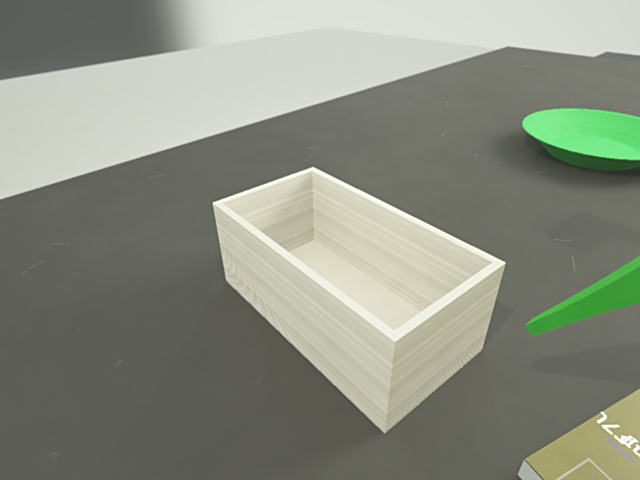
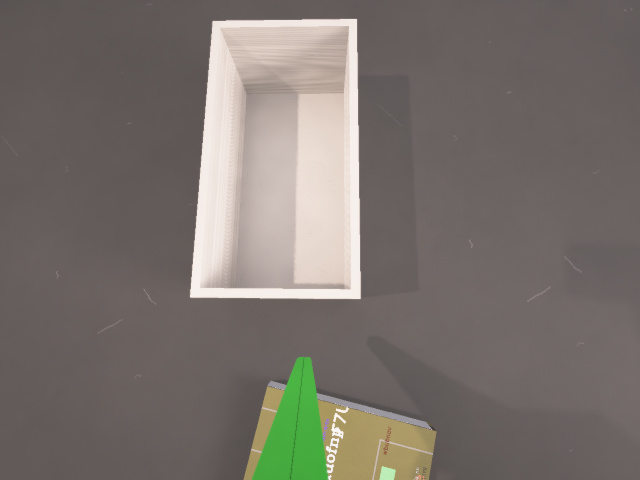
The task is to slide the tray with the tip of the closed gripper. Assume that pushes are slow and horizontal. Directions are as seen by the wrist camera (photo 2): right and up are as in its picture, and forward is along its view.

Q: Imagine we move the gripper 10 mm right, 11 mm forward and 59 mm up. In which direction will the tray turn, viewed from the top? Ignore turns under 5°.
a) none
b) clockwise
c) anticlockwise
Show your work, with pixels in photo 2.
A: The push goes from [304, 360] to [326, 225].
In photo 2, it goes mostly up.
The center of mass is at [288, 175]. Projected to the push's height, it's at [281, 152].
The push's line passes right of the center of mass.
Pushing up, right of the center of mass, turns it counterclockwise.
Answer: c

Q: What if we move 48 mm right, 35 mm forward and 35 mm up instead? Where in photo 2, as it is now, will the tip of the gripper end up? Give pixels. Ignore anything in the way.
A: [396, 271]

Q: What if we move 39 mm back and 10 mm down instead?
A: [298, 438]

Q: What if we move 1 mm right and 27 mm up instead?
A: [307, 299]
